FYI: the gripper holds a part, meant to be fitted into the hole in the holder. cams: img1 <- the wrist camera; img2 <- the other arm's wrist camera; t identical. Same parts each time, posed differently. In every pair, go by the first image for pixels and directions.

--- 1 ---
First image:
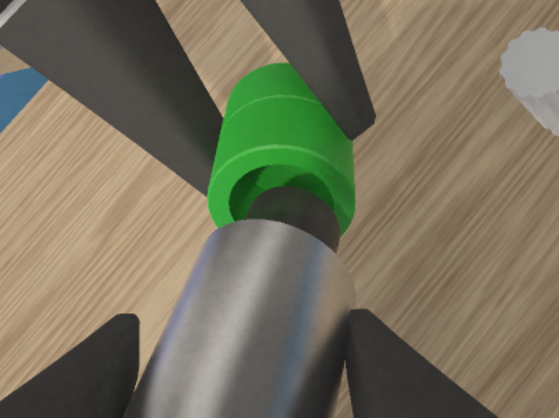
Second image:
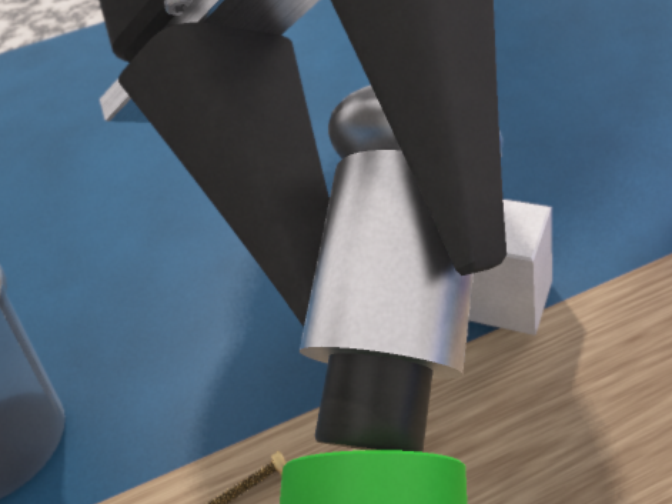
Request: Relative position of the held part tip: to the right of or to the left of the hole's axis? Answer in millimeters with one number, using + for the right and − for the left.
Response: 2.5
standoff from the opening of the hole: 2.6 mm

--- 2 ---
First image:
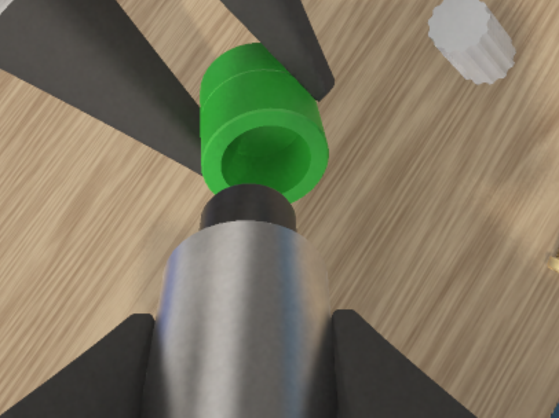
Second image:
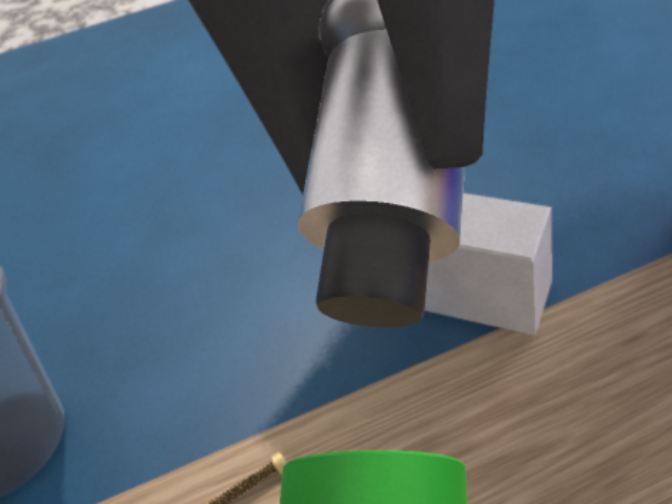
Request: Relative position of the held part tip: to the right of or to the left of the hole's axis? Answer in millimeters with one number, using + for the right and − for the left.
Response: -4.3
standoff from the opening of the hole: 19.1 mm
